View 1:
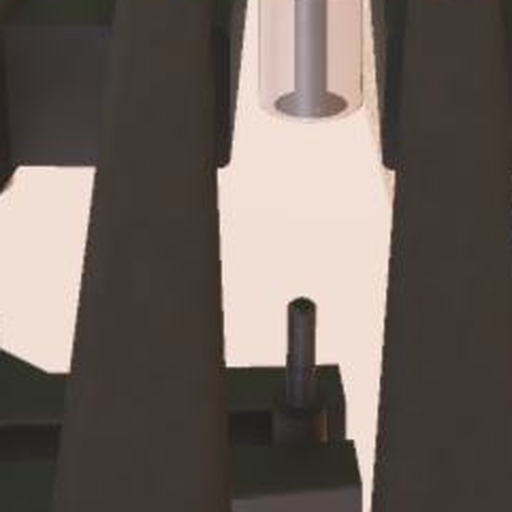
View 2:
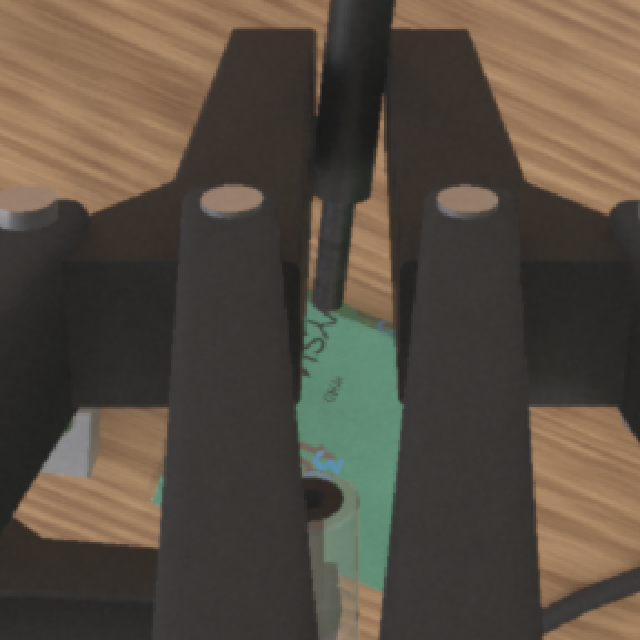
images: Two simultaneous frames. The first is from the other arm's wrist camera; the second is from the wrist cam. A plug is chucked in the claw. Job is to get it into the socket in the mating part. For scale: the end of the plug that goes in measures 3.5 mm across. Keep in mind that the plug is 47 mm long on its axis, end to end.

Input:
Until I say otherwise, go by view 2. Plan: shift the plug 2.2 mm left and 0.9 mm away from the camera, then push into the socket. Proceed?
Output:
No. Tilt the plug's back end 5.9° left, pivoting on its tip. Then make that move, and push it straight in.
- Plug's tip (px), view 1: (302, 303)
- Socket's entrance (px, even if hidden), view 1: (310, 103)
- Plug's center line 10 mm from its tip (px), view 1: (300, 374)
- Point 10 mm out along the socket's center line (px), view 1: (310, 186)
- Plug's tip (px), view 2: (326, 306)
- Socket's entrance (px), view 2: (308, 499)
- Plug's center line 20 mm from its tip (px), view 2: (346, 138)
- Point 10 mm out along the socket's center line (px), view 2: (307, 425)
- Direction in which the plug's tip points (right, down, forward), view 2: [-0.12, 0.92, 0.38]
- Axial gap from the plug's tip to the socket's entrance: 25.9 mm
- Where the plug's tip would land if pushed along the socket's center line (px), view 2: (327, 503)
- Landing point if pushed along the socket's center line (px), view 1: (301, 96)
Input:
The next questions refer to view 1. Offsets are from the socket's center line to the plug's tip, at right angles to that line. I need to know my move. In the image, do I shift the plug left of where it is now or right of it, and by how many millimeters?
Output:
Right of it, 1.0 mm
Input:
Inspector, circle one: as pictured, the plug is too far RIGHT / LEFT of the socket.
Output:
Left
